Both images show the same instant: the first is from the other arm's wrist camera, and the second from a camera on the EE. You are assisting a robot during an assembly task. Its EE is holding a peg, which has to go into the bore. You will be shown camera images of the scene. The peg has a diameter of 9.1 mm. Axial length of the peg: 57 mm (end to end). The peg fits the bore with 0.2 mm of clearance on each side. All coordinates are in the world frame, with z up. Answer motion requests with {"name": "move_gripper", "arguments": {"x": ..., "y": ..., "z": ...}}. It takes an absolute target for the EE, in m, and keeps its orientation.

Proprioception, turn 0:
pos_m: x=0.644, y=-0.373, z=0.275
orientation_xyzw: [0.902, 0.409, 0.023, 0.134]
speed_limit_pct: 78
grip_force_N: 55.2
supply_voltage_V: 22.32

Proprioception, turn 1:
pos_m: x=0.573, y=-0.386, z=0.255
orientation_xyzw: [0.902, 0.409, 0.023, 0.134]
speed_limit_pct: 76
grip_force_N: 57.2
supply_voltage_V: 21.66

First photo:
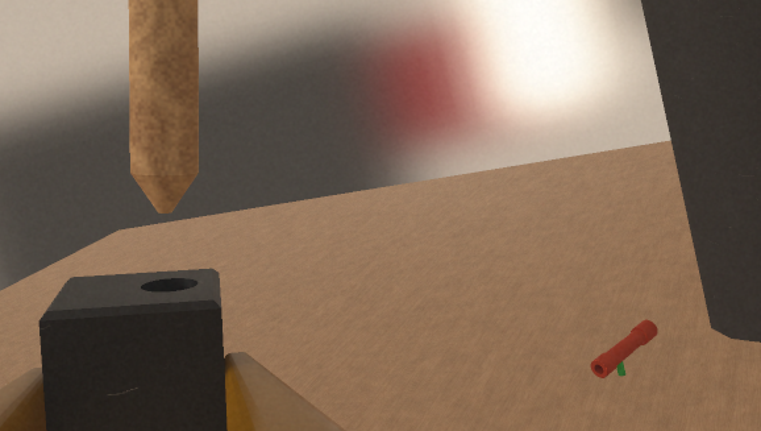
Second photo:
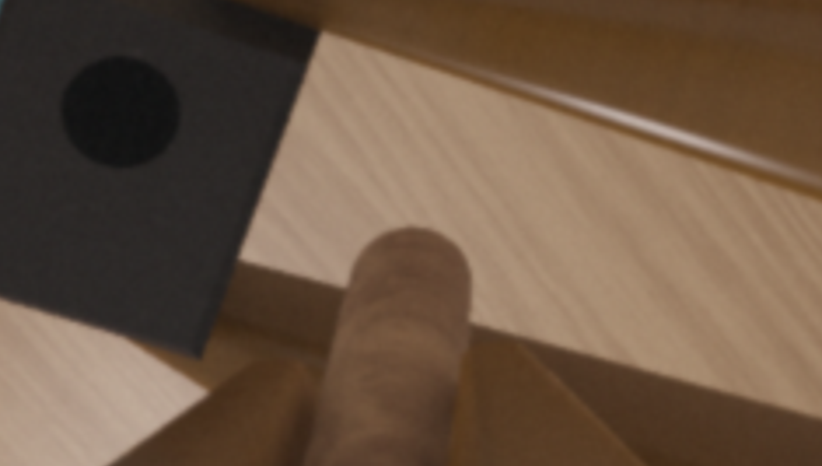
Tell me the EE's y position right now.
-0.386
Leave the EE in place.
{"name": "move_gripper", "arguments": {"x": 0.573, "y": -0.386, "z": 0.255}}
